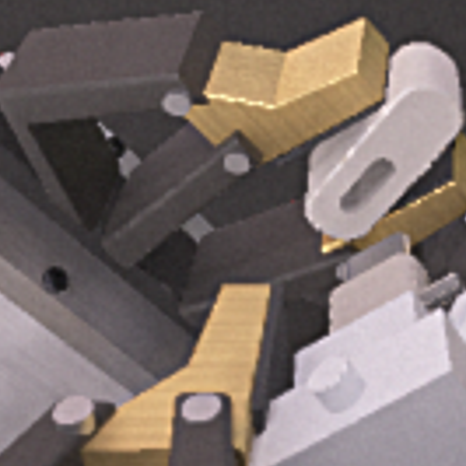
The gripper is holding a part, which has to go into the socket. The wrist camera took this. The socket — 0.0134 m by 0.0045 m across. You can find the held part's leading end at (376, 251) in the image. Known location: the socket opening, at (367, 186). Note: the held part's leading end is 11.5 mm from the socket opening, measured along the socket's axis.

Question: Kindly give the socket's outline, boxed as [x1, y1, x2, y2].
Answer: [339, 158, 395, 213]

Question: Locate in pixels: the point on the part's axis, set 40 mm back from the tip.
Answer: (387, 412)

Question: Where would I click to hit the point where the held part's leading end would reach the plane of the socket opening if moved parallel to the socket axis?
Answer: (376, 211)

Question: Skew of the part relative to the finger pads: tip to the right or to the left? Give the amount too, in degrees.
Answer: left, 3°

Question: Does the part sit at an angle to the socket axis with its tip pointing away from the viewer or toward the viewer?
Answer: away

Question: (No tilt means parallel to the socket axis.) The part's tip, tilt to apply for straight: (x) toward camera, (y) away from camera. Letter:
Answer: x

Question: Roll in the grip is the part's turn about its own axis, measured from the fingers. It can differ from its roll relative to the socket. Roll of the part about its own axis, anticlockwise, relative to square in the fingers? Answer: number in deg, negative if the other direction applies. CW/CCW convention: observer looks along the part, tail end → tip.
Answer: 30

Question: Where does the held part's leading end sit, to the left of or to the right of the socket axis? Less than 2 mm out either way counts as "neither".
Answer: neither

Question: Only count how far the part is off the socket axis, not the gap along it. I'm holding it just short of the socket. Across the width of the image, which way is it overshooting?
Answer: To the right.

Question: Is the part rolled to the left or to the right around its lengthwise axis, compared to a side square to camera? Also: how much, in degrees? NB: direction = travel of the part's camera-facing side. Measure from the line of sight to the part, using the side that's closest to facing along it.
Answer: left, 29°

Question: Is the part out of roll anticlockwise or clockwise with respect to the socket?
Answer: clockwise

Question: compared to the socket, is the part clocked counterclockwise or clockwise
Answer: clockwise

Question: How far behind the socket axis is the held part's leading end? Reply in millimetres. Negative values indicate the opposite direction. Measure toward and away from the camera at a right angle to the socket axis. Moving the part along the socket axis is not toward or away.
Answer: 5.2

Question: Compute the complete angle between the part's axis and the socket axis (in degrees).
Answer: 6°
